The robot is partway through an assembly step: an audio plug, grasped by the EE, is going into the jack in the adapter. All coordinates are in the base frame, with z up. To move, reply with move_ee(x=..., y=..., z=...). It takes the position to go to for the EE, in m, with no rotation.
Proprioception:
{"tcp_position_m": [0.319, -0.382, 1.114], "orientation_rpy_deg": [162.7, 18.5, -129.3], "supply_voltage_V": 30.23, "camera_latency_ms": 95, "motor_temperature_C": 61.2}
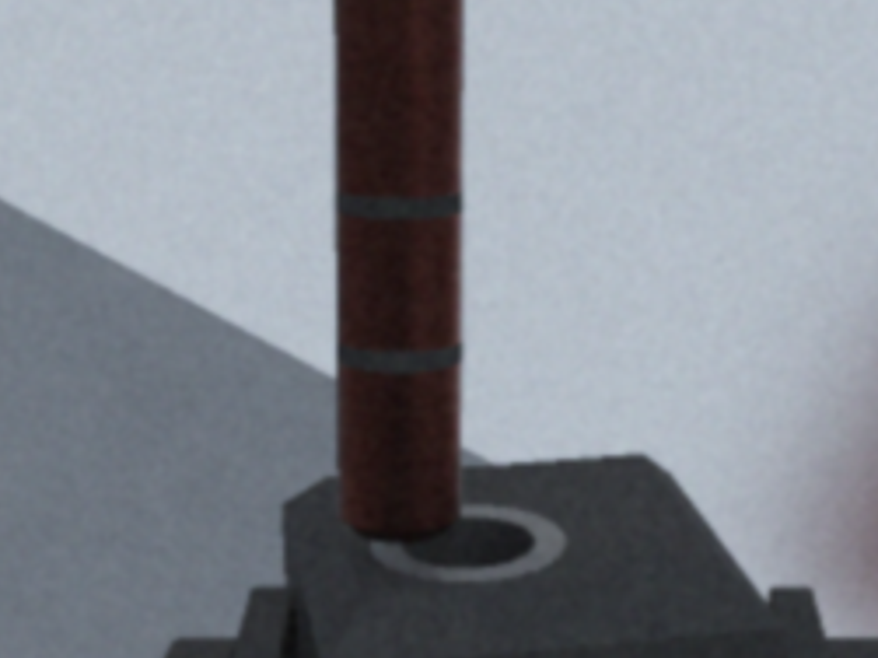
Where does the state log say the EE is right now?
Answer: [0.319, -0.382, 1.114]
